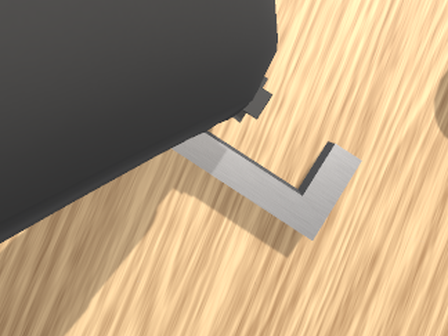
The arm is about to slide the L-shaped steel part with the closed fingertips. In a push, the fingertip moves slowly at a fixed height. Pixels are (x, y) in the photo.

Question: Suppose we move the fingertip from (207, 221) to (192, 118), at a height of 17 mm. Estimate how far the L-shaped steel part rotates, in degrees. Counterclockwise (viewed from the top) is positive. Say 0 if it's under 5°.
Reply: -21
